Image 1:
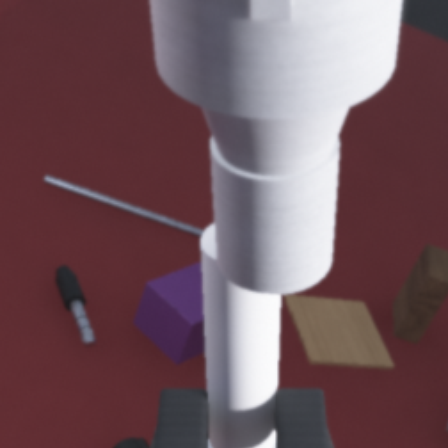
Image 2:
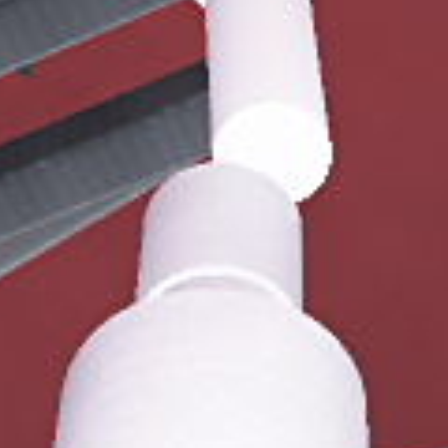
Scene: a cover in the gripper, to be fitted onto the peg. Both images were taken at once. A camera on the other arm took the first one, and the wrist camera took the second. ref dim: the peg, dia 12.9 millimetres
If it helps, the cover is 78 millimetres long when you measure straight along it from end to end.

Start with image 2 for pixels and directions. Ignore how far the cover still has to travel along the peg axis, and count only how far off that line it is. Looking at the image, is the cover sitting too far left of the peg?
Yes

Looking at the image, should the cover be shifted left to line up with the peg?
No

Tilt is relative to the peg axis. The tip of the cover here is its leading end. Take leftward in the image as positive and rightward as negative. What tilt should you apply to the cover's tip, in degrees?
3°

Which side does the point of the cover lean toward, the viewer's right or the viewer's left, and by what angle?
The viewer's right, 3°

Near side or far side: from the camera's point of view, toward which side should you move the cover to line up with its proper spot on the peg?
Near side

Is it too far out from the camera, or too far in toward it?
Too far out from the camera, 7 mm.
